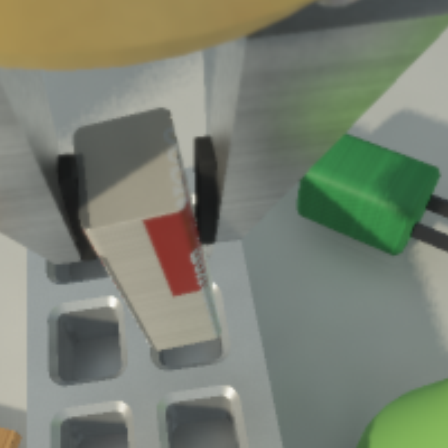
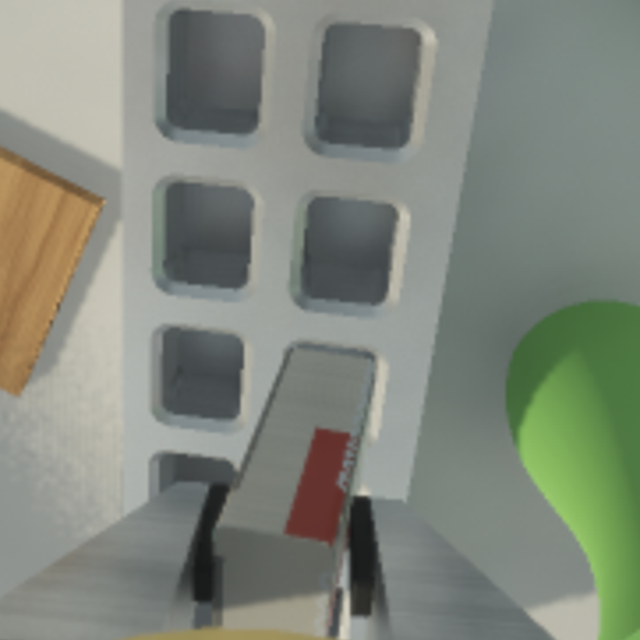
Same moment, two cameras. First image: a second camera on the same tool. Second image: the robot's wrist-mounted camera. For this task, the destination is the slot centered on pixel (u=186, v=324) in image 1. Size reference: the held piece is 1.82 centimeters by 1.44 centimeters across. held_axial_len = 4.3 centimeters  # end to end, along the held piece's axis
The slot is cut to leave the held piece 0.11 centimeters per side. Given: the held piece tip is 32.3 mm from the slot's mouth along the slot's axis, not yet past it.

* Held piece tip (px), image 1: (180, 304)
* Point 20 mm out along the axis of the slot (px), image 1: (179, 284)
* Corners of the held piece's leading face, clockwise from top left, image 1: (140, 273), (207, 258), (223, 337), (150, 352)
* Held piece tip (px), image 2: (327, 401)
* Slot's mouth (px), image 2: (347, 255)
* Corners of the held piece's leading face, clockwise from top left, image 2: (285, 345), (378, 359), (366, 455), (279, 440)
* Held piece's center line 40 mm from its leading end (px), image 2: (275, 573)
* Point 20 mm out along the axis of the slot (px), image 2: (341, 301)
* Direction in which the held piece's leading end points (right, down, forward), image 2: [0.24, -0.49, 0.84]
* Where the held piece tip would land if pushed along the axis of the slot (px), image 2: (339, 314)
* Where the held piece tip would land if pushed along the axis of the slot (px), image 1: (191, 367)
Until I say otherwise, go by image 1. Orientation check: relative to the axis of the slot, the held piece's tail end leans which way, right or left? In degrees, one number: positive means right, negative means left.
-5
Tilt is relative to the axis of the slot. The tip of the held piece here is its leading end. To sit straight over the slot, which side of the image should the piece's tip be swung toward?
Left
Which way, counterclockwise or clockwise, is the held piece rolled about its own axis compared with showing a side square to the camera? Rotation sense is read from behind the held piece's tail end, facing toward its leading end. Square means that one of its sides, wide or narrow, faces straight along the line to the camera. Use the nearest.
Clockwise
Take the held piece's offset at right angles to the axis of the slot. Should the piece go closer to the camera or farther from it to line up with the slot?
Farther
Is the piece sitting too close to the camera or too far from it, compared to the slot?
Too close
